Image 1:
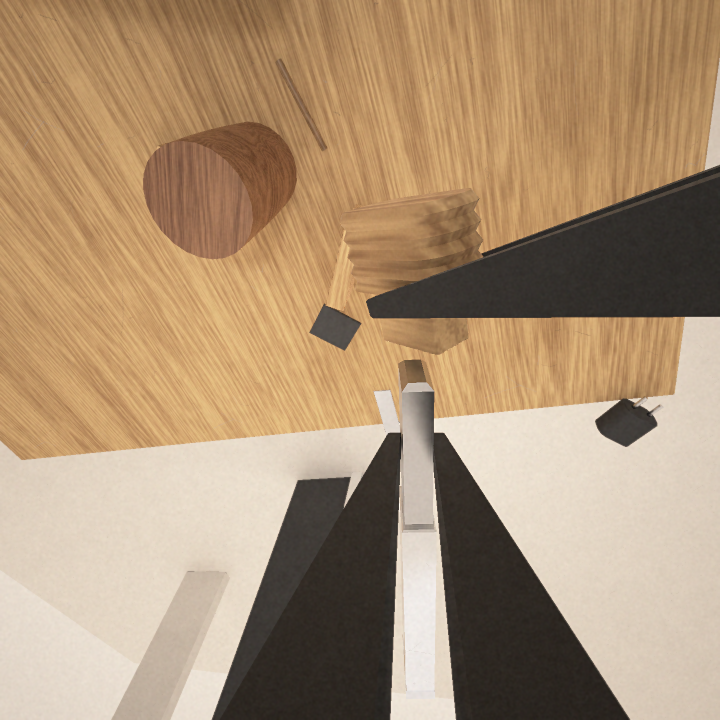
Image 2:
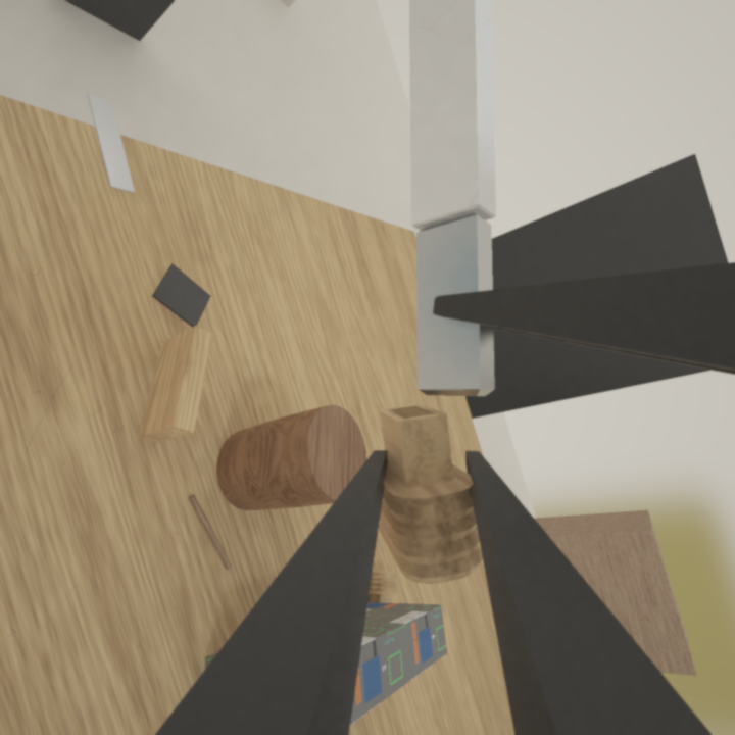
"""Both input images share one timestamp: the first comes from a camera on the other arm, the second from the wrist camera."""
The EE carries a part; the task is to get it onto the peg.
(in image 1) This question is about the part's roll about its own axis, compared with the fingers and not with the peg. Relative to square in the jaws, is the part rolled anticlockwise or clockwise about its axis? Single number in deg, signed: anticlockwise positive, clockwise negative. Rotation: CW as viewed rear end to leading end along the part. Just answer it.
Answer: -18
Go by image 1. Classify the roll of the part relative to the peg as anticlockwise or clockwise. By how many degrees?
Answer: anticlockwise, 39°
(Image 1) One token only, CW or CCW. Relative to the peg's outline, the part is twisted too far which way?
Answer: CCW
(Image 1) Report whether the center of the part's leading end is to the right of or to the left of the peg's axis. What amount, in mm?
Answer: right, 3.1 mm
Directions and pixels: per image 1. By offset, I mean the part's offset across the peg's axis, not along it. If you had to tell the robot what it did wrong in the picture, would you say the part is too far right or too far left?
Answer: I'd say it's too far right.
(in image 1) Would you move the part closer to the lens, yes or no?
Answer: Yes
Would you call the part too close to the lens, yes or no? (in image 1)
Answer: No
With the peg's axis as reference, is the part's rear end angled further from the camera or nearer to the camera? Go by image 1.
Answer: nearer
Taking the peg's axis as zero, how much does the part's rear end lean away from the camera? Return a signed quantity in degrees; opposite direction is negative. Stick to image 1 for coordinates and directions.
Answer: -2
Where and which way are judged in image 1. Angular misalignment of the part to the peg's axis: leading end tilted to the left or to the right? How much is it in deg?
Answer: right, 9°
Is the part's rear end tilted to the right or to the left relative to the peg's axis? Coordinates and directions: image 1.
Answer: left
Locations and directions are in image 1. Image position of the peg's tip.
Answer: x=414, y=370
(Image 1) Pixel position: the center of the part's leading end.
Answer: x=424, y=339
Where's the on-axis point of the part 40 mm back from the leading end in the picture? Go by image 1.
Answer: x=403, y=212
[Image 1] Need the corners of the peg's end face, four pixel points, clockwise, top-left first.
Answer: x=404, y=360, x=420, y=359, x=426, y=382, x=408, y=383
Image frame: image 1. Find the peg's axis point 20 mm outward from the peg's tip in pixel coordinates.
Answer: x=414, y=306
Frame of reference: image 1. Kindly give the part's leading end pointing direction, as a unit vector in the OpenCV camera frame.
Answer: [0.21, 0.89, 0.40]
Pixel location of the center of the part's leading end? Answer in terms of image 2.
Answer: x=410, y=411
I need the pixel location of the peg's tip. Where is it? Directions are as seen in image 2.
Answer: x=455, y=395
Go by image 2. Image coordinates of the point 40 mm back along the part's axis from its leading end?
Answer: x=425, y=537
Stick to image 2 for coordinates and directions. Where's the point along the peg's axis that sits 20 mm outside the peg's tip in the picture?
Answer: x=456, y=463
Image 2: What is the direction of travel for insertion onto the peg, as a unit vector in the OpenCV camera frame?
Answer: [0.00, -1.00, 0.05]
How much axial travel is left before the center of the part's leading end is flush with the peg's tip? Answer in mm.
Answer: 4.9 mm
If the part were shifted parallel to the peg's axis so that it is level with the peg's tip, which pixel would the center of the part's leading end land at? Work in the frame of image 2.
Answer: x=410, y=395
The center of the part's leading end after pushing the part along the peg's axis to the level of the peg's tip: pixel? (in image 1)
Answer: x=424, y=353
